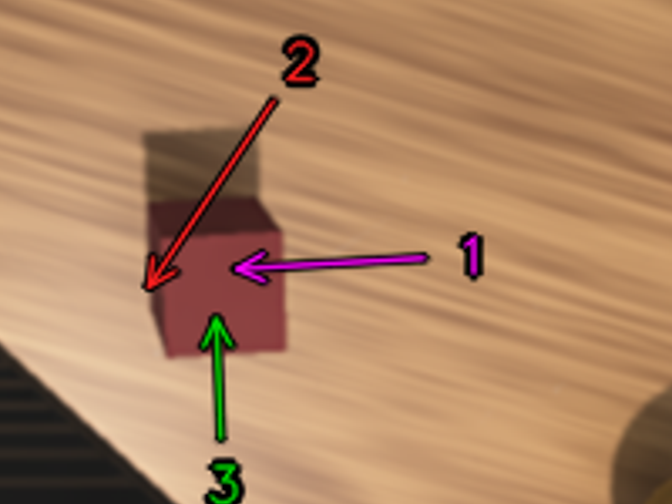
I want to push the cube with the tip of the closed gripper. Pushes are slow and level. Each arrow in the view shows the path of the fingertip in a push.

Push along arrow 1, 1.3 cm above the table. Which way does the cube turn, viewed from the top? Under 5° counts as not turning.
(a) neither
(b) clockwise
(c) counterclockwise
a
